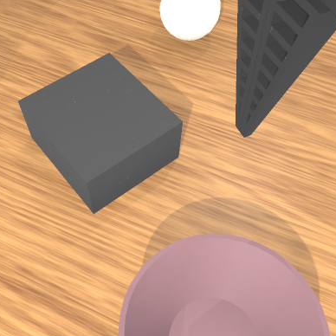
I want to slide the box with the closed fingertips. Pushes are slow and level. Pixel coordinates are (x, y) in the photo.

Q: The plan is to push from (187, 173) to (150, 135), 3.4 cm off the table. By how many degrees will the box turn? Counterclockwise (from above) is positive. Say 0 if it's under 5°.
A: 9
